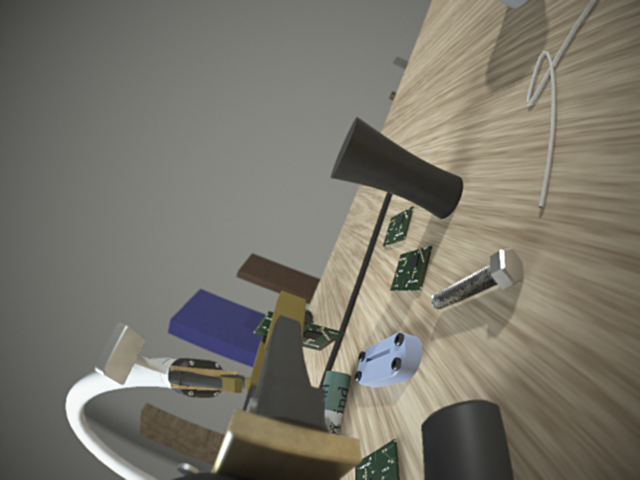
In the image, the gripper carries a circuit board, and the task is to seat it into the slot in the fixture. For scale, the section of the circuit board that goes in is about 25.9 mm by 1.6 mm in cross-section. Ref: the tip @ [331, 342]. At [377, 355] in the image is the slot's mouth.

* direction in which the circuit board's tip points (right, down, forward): [0.90, 0.34, 0.28]
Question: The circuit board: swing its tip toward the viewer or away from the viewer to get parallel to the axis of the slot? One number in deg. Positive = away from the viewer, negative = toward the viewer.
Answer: -8.9
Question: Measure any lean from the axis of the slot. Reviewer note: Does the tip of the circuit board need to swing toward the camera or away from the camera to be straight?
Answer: The tip needs to swing 8.9° toward the camera.
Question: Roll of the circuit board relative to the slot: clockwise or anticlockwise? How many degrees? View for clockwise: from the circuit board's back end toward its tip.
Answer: anticlockwise, 8.9 deg
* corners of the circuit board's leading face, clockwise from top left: [320, 348], [344, 331], [343, 334], [320, 351]
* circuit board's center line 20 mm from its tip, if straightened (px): [295, 330]
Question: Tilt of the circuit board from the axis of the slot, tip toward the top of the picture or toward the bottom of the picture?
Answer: up
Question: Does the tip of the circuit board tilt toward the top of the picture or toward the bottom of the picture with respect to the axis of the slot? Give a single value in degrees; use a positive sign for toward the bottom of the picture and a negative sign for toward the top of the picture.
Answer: -3.4
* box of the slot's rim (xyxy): [366, 347, 390, 362]
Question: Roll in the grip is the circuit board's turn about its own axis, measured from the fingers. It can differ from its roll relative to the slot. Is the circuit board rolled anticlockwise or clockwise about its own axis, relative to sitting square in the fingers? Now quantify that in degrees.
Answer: clockwise, 26.4 deg
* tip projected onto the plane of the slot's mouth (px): [377, 355]
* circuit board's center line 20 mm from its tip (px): [296, 333]
